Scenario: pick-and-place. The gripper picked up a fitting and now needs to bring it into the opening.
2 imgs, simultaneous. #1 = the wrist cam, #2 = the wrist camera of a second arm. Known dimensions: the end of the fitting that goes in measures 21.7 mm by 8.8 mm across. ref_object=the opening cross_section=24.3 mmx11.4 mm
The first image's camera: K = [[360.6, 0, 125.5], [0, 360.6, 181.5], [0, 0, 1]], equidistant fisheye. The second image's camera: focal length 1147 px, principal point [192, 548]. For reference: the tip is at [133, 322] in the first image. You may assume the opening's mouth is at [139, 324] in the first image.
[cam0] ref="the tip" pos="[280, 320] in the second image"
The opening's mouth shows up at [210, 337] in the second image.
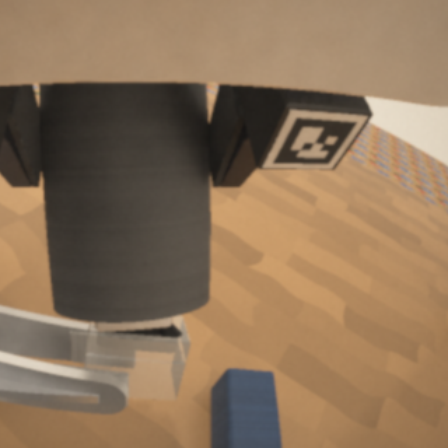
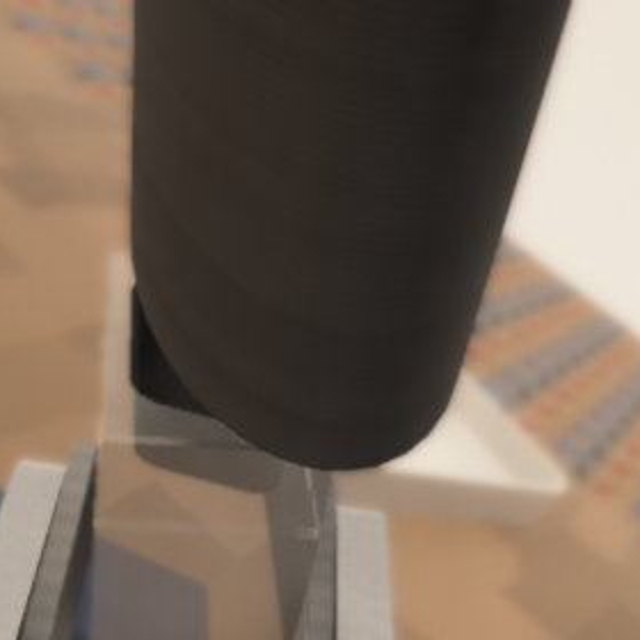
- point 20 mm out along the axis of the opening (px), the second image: [241, 79]
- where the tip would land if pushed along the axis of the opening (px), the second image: [274, 357]
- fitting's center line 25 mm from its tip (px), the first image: [129, 239]
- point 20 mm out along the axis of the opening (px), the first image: [148, 264]
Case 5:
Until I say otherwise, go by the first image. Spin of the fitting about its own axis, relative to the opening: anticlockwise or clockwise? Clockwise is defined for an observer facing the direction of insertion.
anticlockwise
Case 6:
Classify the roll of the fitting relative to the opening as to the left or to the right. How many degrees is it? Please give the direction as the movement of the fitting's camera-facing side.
4.3° right
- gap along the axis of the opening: 3 mm
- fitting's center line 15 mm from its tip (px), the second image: [306, 140]
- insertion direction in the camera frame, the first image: [-0.13, 0.98, 0.13]
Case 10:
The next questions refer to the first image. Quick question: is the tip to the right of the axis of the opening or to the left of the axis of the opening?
left
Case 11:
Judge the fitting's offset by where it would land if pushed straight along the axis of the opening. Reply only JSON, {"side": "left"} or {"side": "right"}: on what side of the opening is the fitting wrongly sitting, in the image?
{"side": "left"}
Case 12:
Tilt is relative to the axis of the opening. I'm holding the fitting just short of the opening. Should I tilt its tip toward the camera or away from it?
Away from the camera.
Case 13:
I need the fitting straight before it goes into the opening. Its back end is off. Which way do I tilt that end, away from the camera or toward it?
Toward the camera.
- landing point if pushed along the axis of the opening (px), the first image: [131, 331]
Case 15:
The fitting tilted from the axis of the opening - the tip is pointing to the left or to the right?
right
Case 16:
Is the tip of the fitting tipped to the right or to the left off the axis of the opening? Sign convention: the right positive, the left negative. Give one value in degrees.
9.8
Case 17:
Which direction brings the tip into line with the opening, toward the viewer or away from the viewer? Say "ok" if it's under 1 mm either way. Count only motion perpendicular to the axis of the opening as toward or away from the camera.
away
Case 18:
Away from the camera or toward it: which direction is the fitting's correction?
Away from the camera.
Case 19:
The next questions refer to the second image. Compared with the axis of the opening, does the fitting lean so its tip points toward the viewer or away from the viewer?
away
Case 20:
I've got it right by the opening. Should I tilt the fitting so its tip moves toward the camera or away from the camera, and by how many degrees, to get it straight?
Tip toward the camera, 9.8°
